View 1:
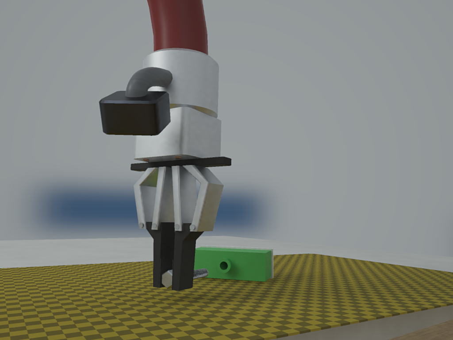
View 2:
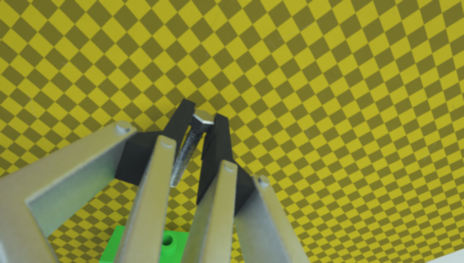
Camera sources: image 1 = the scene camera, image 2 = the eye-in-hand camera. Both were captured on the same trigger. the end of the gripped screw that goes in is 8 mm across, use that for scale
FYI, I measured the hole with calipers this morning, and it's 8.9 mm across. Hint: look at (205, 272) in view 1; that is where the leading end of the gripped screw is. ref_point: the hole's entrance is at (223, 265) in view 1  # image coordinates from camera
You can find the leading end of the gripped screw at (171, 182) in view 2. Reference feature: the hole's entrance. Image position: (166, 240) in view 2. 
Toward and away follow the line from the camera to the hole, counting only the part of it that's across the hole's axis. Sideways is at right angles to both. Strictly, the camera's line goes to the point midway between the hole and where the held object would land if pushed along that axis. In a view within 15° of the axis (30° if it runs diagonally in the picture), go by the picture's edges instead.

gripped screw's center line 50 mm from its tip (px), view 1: (168, 279)
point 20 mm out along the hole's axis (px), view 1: (218, 268)
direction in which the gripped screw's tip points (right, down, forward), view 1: [0.53, 0.12, 0.84]
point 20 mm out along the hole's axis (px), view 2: (168, 222)
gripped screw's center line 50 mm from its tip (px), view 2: (203, 118)
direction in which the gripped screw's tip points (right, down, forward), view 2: [-0.45, 0.78, 0.43]
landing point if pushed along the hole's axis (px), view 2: (166, 241)
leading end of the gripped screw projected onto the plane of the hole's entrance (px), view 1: (223, 265)
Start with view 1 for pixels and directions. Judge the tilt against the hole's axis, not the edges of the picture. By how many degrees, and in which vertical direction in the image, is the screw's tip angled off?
7° down
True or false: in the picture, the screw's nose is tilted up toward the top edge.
False
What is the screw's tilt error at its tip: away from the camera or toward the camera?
The tip is off by 14° toward the camera.
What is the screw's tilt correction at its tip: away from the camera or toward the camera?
The tip needs 14° away from the camera.
